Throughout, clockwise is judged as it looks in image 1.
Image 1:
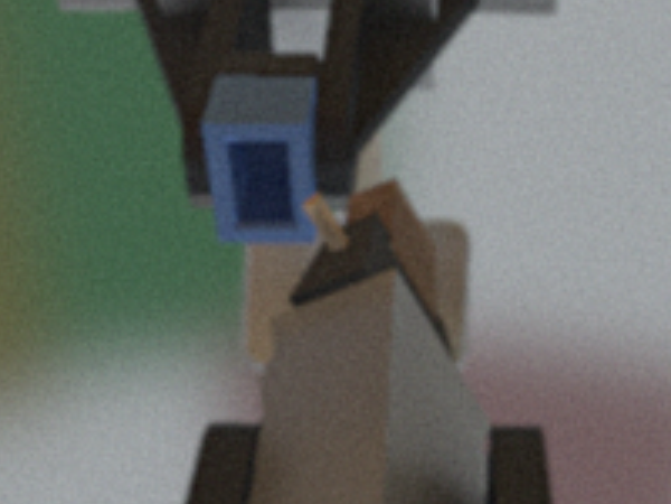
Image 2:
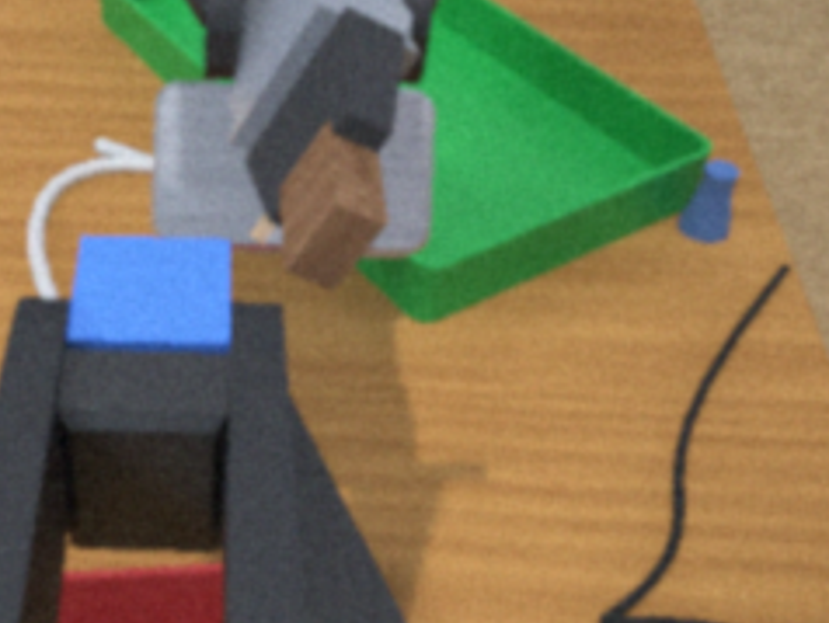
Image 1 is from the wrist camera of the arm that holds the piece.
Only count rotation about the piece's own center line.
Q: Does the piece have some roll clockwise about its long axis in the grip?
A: No

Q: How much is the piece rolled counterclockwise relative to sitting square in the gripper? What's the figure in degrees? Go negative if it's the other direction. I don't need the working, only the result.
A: 26.4
